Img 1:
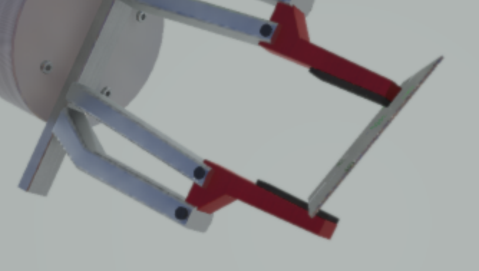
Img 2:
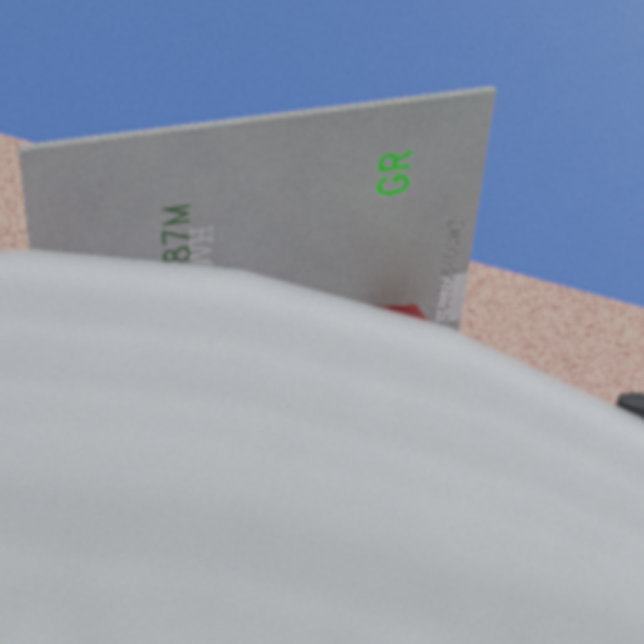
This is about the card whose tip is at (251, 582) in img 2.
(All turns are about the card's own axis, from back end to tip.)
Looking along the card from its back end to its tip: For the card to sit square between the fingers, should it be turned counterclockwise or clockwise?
Clockwise

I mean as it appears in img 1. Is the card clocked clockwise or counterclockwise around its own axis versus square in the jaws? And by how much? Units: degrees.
Clockwise, 14°
